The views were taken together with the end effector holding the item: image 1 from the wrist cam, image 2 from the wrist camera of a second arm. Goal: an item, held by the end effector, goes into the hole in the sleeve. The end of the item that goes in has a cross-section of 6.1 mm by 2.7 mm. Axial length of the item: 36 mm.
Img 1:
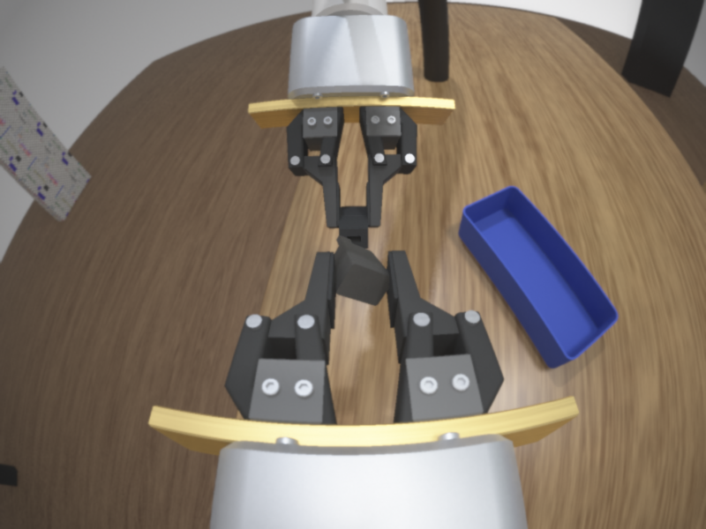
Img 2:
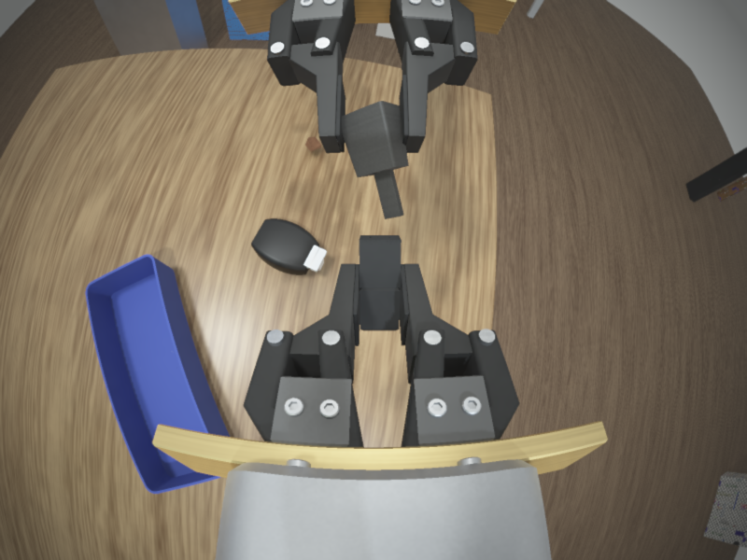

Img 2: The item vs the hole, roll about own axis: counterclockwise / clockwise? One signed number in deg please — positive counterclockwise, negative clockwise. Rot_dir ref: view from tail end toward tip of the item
-30
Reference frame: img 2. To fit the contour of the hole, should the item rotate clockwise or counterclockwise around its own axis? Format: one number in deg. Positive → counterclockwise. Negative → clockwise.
30
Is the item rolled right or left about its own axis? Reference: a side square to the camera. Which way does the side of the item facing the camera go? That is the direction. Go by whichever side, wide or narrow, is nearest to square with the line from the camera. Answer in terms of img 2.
Left
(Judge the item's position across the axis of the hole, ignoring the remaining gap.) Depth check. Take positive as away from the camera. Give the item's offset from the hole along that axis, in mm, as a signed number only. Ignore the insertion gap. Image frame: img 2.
-3.1
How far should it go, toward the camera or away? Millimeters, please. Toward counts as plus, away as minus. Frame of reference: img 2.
-3.1 mm
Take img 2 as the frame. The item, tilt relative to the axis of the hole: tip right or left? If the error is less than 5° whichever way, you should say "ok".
Right
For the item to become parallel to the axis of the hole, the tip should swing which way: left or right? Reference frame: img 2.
Left
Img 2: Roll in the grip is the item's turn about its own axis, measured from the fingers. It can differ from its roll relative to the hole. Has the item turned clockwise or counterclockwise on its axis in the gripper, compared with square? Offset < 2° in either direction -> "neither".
Clockwise
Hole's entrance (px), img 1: [353, 239]
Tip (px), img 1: [343, 239]
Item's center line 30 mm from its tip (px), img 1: [361, 276]
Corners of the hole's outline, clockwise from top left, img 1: [346, 236], [360, 236], [360, 241], [346, 242]
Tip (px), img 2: [394, 217]
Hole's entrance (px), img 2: [379, 237]
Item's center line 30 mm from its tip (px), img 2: [372, 128]
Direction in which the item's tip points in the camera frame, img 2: [0.24, 0.94, 0.25]
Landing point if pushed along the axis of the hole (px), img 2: [394, 238]
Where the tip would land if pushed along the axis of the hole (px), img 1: [343, 232]
